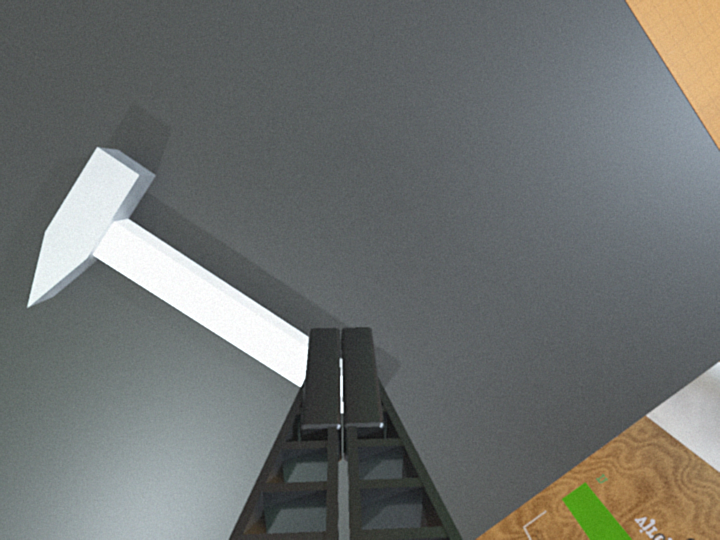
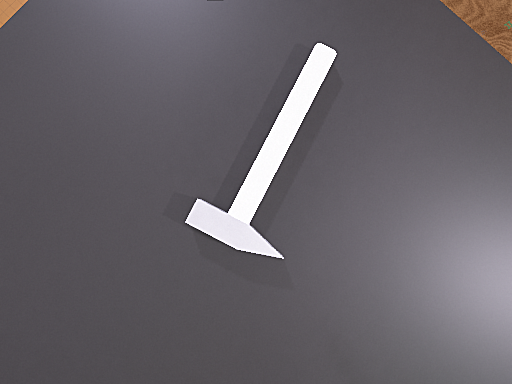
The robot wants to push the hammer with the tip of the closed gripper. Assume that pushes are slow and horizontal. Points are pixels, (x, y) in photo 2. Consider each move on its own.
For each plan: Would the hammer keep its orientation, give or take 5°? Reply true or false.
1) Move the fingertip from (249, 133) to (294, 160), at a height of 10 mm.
false
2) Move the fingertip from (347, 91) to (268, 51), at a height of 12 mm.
false
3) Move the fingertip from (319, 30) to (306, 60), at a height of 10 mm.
true
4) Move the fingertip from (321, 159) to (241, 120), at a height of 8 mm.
false
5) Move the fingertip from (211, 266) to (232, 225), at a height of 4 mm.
true
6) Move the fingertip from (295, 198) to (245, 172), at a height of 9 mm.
false
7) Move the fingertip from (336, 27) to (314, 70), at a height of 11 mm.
true
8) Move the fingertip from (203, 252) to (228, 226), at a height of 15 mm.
true
